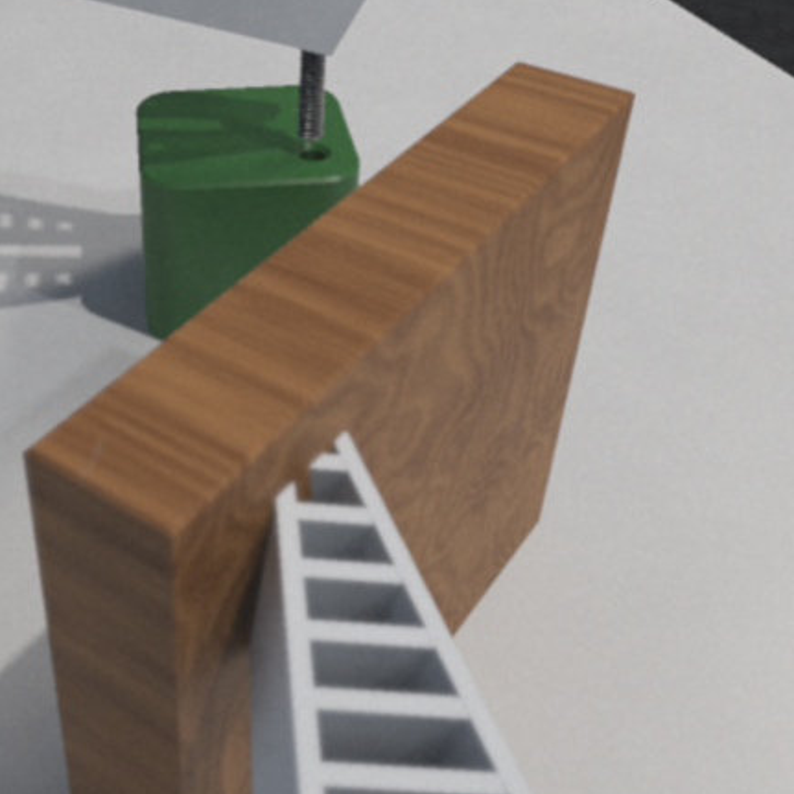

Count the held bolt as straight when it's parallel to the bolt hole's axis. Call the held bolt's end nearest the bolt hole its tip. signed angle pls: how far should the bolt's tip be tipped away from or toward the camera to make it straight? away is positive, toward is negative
+6°
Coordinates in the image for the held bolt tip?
(310, 136)
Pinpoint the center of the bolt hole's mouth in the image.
(312, 152)
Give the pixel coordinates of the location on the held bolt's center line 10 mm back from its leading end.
(311, 94)
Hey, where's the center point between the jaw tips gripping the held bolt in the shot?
(342, 9)
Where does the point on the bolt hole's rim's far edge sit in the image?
(313, 145)
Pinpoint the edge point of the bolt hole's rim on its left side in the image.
(299, 151)
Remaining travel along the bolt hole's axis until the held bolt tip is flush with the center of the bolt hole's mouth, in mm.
4.1 mm
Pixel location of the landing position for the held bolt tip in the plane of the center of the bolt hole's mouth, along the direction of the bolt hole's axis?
(309, 152)
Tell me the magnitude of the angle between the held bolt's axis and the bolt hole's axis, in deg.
7
